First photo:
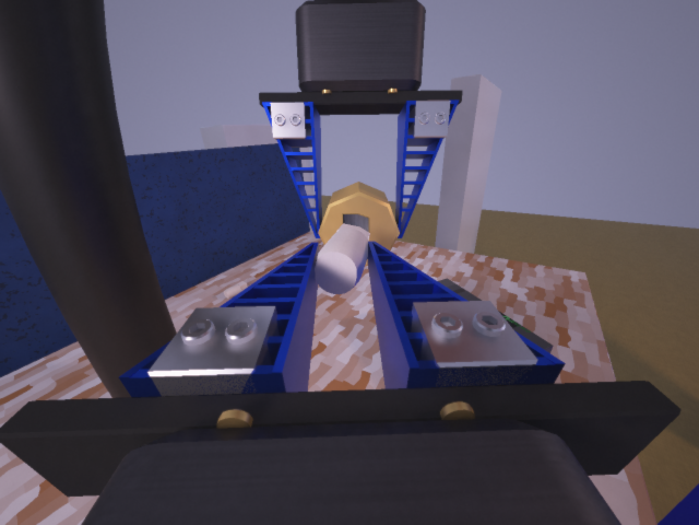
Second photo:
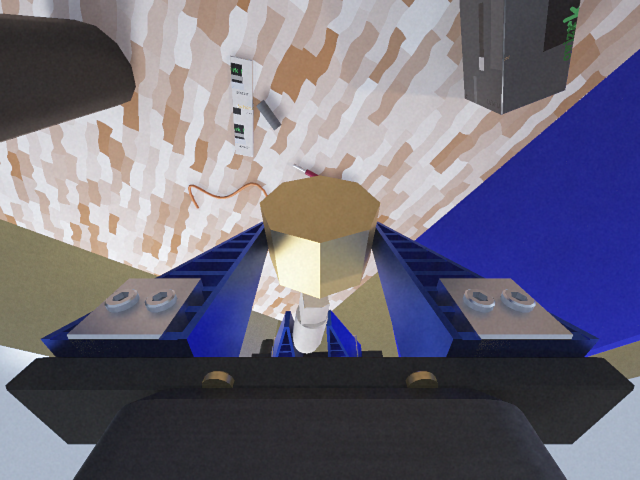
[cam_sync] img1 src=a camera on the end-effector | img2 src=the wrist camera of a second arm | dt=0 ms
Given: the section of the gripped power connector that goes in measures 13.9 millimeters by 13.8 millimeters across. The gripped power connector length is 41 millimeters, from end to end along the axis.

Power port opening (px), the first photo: (355, 226)
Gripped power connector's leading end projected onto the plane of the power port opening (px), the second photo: (315, 267)
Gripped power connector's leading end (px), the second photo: (315, 297)
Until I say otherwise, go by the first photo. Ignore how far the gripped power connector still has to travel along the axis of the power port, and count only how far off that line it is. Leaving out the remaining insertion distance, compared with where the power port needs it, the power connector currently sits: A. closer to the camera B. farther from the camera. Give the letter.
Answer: A
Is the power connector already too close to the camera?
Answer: Yes
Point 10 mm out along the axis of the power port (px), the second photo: (316, 279)
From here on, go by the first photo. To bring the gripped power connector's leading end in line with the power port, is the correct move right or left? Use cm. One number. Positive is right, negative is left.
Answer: 0.05
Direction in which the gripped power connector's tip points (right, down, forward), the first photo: [0.19, -0.37, 0.91]
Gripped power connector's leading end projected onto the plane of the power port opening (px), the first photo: (355, 224)
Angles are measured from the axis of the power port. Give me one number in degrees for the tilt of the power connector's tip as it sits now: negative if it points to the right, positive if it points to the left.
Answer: -9°
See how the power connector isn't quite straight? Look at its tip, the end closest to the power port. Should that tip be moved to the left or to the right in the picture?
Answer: Left
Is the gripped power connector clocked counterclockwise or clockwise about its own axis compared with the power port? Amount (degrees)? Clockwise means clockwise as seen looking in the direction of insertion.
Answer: Clockwise, 9°
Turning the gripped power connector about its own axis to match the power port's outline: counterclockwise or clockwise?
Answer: Counterclockwise
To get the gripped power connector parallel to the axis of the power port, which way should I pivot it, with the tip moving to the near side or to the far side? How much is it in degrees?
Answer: Near side, 5°
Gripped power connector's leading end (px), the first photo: (354, 239)
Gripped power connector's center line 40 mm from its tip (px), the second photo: (306, 339)
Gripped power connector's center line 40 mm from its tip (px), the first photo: (335, 272)
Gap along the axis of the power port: 2.28 cm
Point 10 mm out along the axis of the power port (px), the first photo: (355, 233)
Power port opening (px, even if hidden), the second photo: (316, 265)
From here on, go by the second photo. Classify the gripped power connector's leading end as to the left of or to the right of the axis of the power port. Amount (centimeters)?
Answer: Left, 0.06 cm
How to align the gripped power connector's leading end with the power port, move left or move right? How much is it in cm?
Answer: Right, 0.06 cm
